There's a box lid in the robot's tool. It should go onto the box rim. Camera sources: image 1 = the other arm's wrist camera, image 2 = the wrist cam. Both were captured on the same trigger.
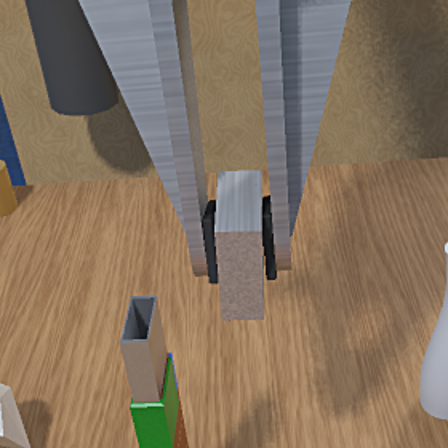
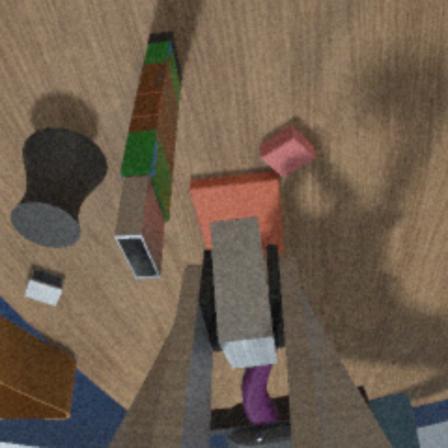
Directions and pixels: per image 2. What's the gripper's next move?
Tilt the box lid's rear end 4 degrees left and 7 degrees towards the camera, pivoting on its leading end. Move the box lid 24.4 mm left and 12.5 mm away from the camera. Then push it straight on.
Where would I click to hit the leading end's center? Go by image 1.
(243, 289)
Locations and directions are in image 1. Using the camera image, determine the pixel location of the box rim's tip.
(139, 318)
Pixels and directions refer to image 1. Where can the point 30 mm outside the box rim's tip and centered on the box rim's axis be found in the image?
(116, 209)
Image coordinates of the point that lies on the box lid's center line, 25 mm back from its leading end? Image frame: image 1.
(239, 206)
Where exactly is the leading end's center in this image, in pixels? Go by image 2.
(239, 243)
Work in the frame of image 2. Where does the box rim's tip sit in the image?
(138, 258)
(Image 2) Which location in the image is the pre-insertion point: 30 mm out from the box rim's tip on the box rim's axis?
(128, 367)
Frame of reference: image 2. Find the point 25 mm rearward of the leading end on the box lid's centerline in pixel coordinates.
(250, 345)
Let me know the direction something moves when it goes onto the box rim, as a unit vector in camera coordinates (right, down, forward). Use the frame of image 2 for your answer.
[-0.05, -0.64, 0.77]
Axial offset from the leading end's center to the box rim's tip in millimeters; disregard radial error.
2.6 mm
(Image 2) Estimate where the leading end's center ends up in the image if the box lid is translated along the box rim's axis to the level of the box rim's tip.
(238, 234)
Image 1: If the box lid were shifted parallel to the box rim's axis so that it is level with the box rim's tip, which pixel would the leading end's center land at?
(244, 297)
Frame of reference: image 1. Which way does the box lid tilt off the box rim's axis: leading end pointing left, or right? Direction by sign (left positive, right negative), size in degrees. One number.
1
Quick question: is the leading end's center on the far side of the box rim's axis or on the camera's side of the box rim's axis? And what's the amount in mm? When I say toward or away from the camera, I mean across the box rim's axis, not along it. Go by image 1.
Far side, 2.7 mm
